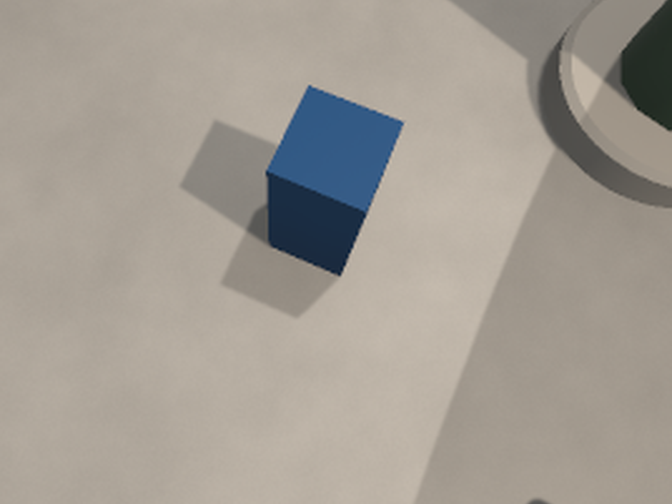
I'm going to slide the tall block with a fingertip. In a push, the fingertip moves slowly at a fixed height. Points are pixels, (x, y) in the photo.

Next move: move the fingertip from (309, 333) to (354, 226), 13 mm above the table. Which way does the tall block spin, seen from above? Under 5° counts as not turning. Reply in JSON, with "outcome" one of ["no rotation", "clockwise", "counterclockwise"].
{"outcome": "counterclockwise"}
